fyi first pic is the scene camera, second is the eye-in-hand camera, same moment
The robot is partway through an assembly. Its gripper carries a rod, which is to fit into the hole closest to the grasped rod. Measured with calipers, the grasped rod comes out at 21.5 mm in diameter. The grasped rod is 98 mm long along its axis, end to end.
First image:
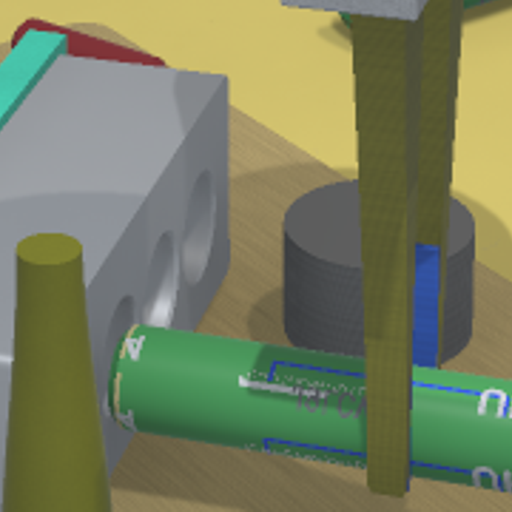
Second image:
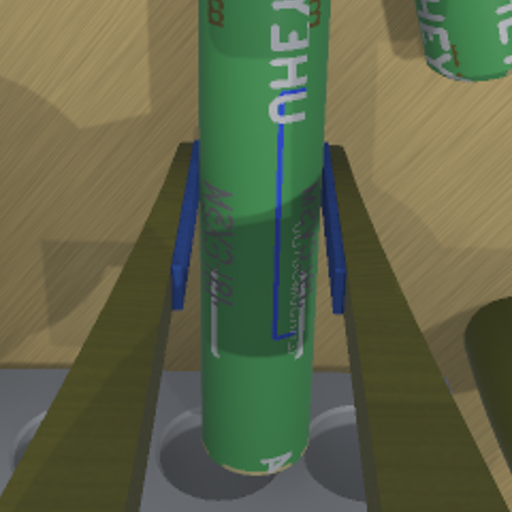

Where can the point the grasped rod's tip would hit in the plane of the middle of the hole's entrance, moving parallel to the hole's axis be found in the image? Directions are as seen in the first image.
[109, 373]
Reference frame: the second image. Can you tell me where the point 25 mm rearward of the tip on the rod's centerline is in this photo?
[257, 338]
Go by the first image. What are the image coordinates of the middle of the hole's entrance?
[120, 357]
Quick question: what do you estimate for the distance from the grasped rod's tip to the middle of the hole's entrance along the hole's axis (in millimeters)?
2.4
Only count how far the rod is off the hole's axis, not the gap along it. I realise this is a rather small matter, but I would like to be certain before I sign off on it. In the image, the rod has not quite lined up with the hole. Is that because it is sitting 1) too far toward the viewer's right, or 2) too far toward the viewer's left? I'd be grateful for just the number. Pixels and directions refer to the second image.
1
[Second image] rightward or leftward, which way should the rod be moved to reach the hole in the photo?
leftward
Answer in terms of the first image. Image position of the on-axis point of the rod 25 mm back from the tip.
[239, 393]
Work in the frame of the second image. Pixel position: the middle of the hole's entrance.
[220, 448]
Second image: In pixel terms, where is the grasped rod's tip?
[255, 441]
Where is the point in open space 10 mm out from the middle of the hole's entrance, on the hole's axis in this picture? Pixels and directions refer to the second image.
[220, 409]
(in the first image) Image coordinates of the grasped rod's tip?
[121, 375]
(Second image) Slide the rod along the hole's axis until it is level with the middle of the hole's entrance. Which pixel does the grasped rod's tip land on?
[254, 450]
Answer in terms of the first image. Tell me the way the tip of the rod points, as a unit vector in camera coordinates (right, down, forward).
[-0.94, -0.09, 0.33]
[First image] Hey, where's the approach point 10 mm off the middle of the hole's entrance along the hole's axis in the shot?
[166, 364]
